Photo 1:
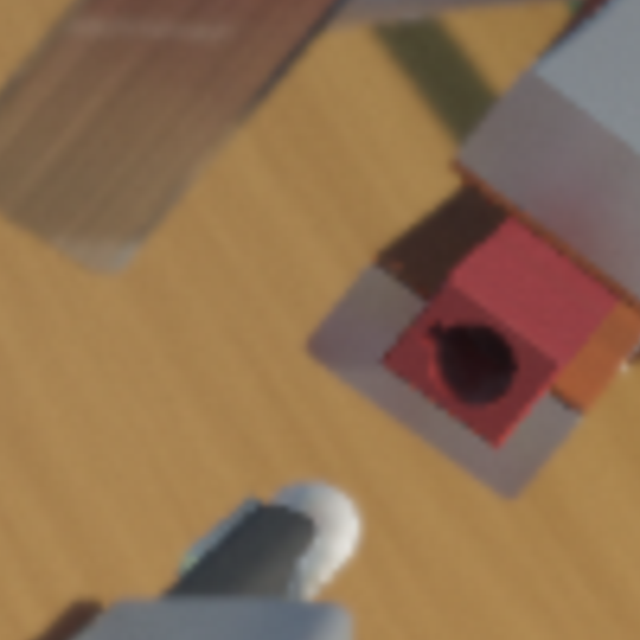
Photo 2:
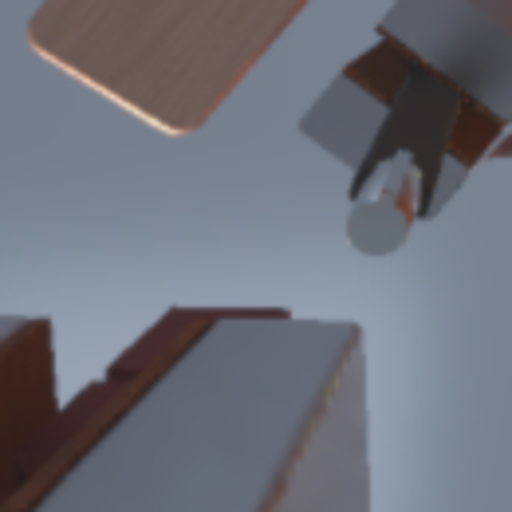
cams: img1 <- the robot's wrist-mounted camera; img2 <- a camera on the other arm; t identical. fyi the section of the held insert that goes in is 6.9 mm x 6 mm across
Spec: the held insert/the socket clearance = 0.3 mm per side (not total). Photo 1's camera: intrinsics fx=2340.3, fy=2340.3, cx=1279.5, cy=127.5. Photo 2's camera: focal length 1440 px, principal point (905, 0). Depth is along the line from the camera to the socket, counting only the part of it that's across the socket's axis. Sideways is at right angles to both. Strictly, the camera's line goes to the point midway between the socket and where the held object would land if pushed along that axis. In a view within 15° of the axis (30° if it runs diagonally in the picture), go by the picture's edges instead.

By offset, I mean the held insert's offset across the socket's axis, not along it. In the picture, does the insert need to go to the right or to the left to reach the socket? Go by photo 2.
It needs to go to the left.
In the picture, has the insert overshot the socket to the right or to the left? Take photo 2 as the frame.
It has overshot to the right.
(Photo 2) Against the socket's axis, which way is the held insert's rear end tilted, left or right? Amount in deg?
Left, 6.9 deg
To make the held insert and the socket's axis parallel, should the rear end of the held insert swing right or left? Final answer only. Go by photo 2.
Right
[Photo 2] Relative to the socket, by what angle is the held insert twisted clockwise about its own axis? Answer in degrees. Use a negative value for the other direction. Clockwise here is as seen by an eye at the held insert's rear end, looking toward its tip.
-17.9
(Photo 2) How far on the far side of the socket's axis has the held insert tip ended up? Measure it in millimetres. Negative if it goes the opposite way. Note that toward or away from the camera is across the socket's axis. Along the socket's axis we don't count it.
-2
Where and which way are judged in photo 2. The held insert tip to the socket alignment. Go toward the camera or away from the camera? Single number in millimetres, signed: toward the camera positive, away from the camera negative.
-2
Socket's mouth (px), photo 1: (472, 364)
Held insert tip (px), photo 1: (309, 527)
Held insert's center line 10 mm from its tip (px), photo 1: (264, 572)
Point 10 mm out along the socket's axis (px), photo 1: (431, 408)
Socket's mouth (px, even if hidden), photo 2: (237, 370)
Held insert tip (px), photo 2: (377, 228)
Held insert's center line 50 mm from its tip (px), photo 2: (431, 94)
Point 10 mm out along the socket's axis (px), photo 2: (285, 317)
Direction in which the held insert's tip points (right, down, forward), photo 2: [0.21, 0.20, -0.96]
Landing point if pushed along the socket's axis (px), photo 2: (260, 363)
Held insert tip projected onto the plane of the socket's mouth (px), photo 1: (452, 377)
